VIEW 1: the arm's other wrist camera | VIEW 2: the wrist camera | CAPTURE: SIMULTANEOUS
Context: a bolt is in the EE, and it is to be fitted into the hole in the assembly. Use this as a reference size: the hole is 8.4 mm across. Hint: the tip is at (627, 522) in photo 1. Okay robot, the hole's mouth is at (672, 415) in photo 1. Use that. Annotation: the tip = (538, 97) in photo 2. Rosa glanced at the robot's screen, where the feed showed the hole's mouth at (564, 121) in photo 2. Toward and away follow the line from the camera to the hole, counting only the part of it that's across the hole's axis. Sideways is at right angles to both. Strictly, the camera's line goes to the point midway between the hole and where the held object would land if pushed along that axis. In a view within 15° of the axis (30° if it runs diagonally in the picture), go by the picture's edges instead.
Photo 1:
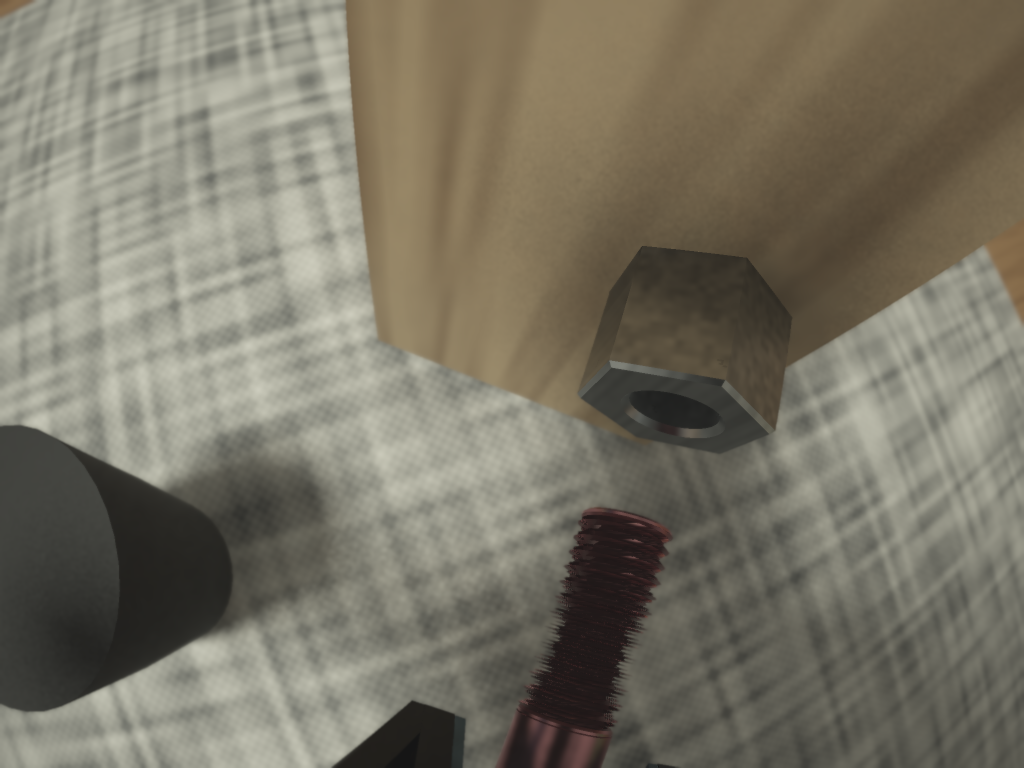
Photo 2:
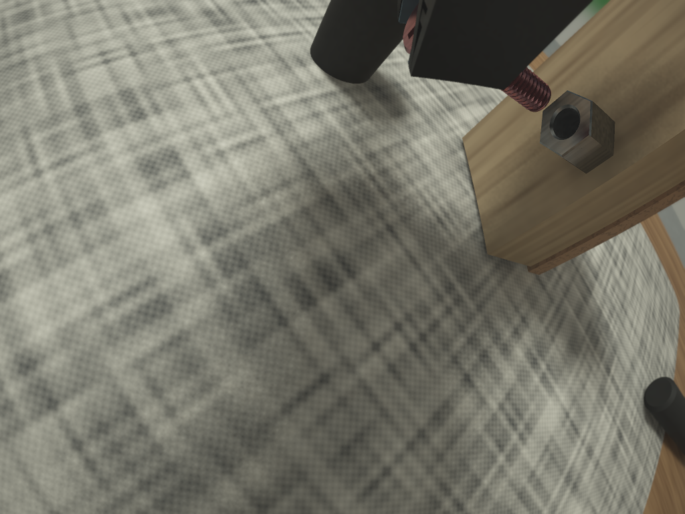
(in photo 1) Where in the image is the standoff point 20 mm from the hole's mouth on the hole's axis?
(606, 639)

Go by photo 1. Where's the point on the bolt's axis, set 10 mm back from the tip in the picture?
(592, 640)

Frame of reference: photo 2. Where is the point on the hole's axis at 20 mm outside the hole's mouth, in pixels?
(511, 85)

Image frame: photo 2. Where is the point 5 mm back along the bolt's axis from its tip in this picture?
(525, 87)

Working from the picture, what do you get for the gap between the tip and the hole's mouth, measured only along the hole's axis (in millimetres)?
10.4

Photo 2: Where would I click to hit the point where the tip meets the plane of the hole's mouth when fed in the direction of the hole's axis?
(564, 116)

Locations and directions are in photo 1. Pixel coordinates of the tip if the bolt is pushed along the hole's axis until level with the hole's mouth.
(660, 408)

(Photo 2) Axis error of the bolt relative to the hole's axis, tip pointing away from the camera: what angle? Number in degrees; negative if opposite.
+1

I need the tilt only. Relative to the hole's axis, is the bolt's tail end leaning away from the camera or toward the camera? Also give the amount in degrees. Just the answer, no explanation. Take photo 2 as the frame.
1 deg toward

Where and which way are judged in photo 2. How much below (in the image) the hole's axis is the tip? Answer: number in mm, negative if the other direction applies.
-1.1

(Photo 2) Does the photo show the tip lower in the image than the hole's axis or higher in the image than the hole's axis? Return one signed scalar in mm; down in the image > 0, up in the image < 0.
-1.1

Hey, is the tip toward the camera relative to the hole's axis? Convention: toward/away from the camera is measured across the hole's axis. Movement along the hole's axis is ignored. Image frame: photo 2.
No

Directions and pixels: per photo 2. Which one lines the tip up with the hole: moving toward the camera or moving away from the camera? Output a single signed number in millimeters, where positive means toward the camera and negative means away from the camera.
+1.2

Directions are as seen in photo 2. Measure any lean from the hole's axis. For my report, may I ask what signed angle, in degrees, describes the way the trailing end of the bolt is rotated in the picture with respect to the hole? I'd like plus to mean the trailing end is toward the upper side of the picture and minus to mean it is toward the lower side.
+3°

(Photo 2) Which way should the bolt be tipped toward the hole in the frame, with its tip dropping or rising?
rising
